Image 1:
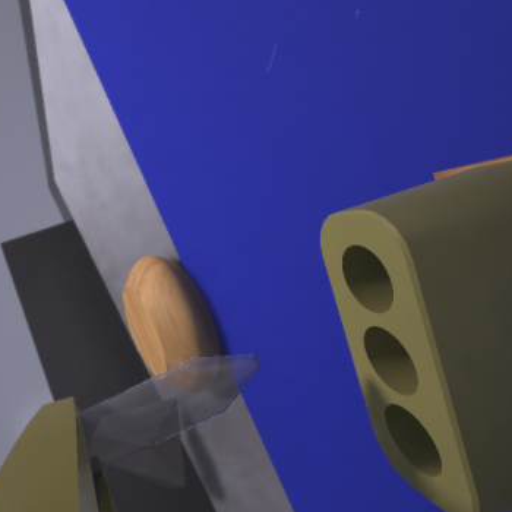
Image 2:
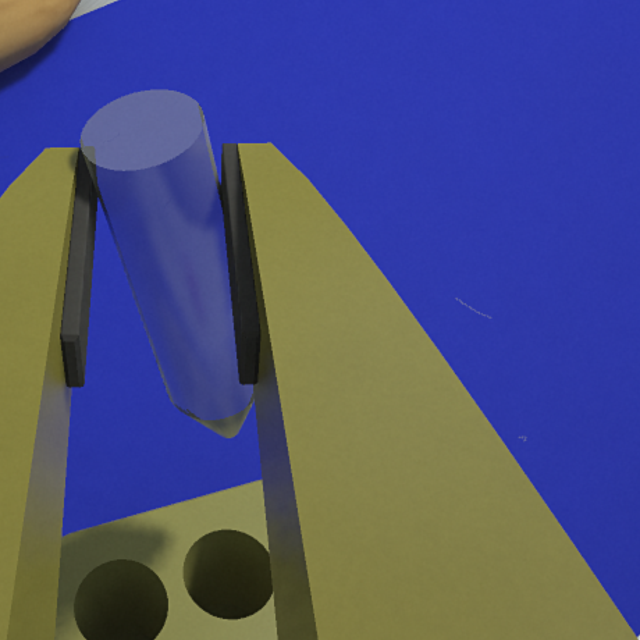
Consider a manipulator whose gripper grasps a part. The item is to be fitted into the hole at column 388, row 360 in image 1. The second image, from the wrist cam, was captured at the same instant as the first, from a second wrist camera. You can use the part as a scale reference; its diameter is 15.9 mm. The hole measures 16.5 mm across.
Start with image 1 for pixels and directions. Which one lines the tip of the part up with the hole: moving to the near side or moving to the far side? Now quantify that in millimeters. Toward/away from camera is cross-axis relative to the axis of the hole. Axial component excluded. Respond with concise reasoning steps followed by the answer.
Image 1: tip at (256, 360), hole at (388, 360)
Image 2: tip at (228, 428), hole at (229, 572)
Let g be the gap along the axis, d the offset away from image 1's camera, and s the offset downward in image 1
s ≈ -8.5 mm
In image 1 it looks 26.6 mm out along the axis: 0.89 g + 0.46 d + 0.02 s = 26.6
In image 2 it looks -1.6 mm across the axis (right is positive): -0.74 d - 0.67 s = -1.6
Solving: g = 25.0 mm, d = 9.9 mm
So: 9.9 mm to the near side

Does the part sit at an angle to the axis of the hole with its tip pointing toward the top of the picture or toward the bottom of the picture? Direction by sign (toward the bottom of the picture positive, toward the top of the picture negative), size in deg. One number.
-9

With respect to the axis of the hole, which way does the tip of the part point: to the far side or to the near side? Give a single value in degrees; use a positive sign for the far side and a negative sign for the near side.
-7
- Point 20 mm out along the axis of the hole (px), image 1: (302, 385)
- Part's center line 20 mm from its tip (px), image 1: (188, 393)
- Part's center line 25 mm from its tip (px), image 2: (201, 335)
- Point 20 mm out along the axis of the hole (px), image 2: (232, 514)
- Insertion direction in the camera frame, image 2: [0.03, 0.76, 0.65]
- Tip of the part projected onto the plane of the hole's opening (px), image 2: (224, 505)
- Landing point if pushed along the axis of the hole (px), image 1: (350, 332)

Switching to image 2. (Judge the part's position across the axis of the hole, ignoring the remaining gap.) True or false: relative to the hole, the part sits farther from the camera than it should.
True

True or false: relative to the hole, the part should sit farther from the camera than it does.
False
